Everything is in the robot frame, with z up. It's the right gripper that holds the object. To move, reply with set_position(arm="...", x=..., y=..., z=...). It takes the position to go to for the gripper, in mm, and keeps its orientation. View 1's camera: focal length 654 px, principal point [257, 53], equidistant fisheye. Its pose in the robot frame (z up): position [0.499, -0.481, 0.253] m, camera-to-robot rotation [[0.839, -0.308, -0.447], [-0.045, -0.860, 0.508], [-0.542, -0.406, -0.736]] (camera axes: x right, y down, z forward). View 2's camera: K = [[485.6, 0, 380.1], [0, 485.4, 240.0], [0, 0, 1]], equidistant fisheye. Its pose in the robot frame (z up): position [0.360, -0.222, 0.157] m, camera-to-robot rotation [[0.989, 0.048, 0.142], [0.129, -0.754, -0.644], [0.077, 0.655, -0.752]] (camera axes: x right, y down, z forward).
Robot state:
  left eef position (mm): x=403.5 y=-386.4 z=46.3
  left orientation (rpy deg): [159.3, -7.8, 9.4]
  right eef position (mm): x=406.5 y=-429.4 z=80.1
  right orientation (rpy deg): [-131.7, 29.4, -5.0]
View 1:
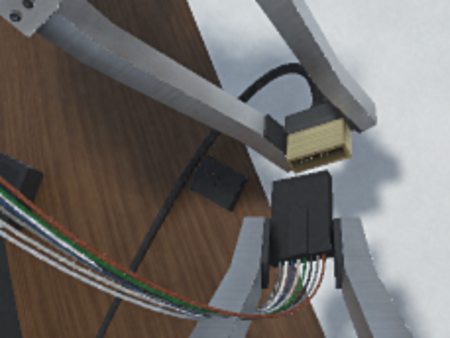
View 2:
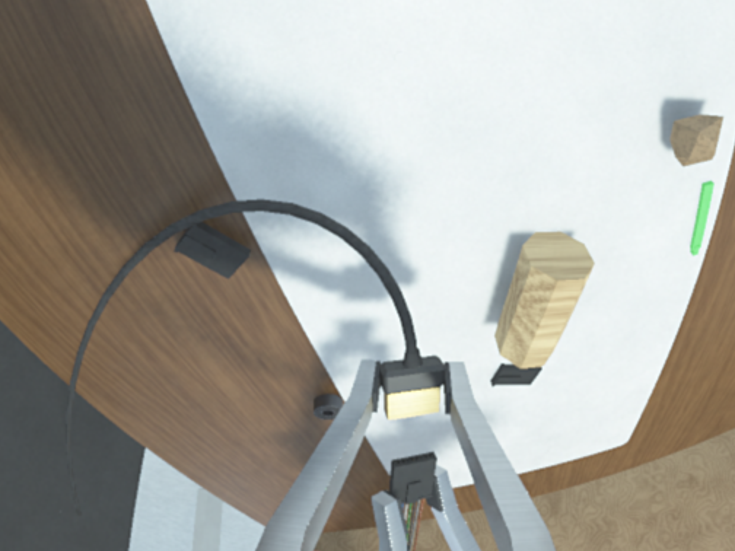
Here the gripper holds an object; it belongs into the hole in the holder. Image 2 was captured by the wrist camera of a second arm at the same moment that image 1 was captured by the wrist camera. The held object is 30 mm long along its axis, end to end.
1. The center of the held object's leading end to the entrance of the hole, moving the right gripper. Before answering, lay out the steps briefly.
Now at x=406.5 y=-429.4 z=80.1
Move by x=-1.6 y=12.4 z=-17.2
x: 406.5 - 1.6 = 404.9
y: -429.4 + 12.4 = -417.0
z: 80.1 - 17.2 = 62.9
Answer: set_position(arm="right", x=404.9, y=-417.0, z=62.9)
